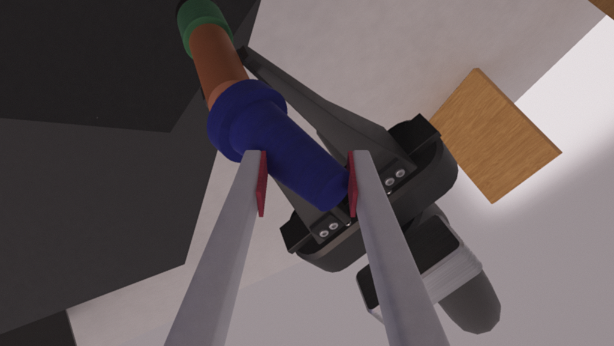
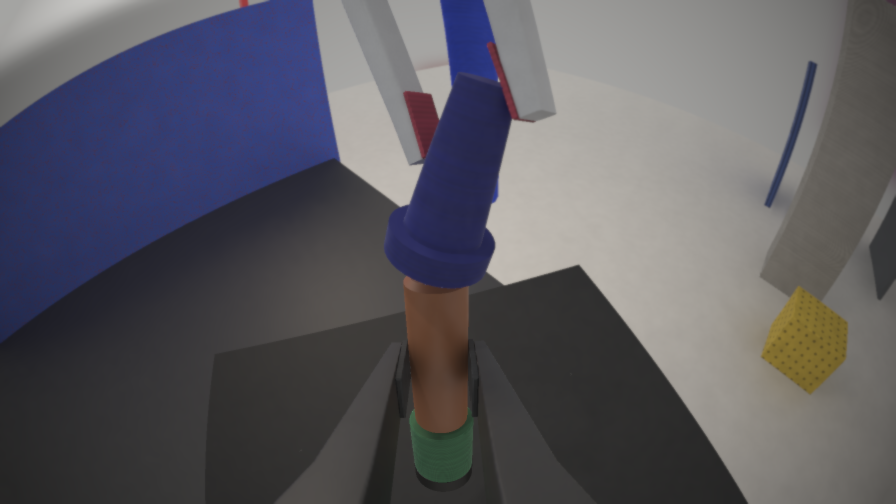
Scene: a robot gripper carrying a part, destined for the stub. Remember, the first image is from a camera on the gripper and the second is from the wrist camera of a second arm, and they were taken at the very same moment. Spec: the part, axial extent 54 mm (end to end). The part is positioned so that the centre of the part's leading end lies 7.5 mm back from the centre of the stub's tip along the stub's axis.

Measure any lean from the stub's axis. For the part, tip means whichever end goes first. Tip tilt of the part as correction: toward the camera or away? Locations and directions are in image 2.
As correction, the tip should be tilted 15° toward the camera.
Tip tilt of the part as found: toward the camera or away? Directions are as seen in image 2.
As found, the tip is tilted 15° away from the camera.
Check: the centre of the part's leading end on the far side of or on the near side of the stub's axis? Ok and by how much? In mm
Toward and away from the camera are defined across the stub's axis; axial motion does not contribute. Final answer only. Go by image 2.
near side, 1.7 mm
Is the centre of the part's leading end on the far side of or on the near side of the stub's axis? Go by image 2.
near side
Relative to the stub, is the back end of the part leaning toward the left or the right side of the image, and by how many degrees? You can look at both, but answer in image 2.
Toward the right side, 15 degrees
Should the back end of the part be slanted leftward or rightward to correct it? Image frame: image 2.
It should be slanted leftward.
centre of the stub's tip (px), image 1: [234, 105]
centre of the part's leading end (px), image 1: [242, 116]
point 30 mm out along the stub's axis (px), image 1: [252, 149]
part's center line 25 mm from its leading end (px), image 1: [281, 148]
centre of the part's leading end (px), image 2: [436, 254]
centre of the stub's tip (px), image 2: [435, 274]
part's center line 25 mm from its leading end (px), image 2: [457, 181]
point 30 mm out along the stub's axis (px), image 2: [432, 180]
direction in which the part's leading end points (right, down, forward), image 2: [-0.26, 0.80, 0.54]
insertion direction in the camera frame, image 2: [0.02, 0.94, 0.34]
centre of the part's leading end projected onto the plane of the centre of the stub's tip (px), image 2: [436, 276]
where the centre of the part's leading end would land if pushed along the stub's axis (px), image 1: [238, 107]
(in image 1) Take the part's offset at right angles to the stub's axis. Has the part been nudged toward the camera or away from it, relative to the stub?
Away from it
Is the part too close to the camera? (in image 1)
No.
